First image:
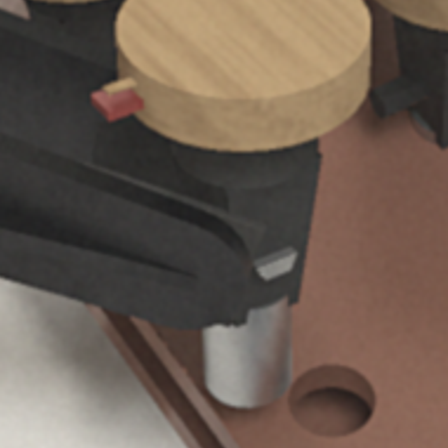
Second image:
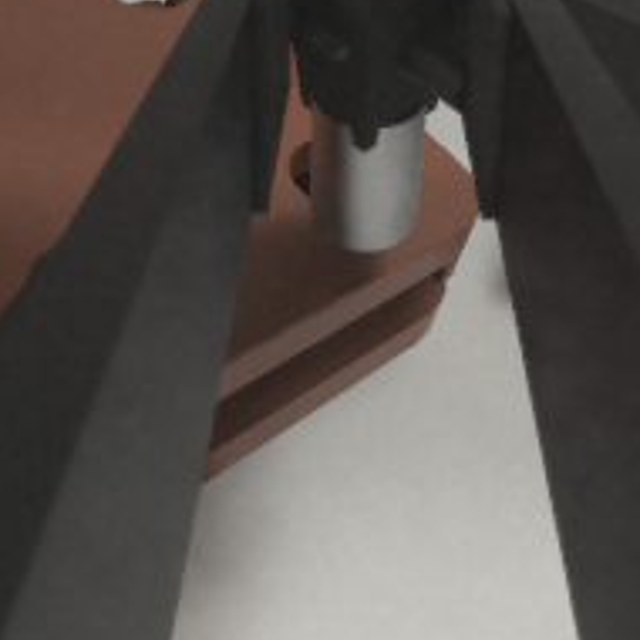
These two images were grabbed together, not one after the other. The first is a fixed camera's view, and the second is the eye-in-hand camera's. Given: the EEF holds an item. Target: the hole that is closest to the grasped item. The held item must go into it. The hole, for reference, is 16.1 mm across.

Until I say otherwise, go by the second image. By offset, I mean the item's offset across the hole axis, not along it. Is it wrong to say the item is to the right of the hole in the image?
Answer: No

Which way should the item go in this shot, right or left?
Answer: It should go left.

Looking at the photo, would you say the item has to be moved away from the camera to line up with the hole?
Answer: Yes

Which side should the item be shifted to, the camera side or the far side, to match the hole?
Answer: The far side, 14 mm.

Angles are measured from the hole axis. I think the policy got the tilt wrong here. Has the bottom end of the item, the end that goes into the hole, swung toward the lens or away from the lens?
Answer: away

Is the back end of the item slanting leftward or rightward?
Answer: It slants leftward.
